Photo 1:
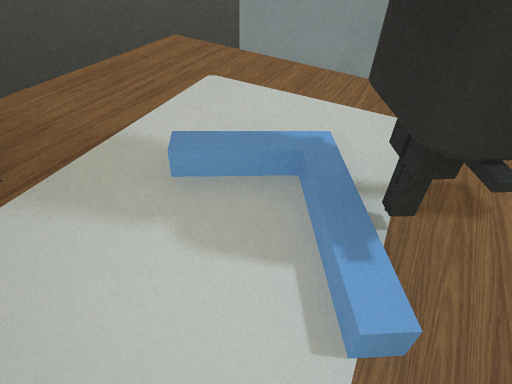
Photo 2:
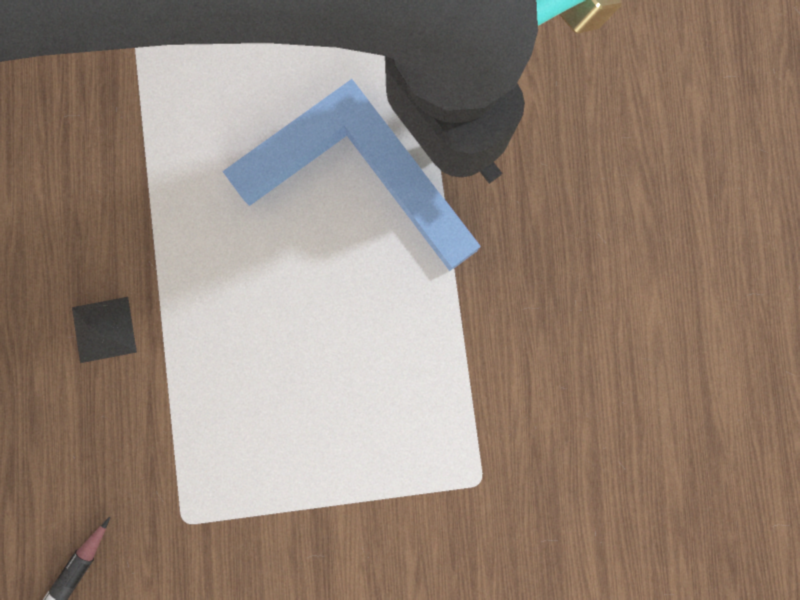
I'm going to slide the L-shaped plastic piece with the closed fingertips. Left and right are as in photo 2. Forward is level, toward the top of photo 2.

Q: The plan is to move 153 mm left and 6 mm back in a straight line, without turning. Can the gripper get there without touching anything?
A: No
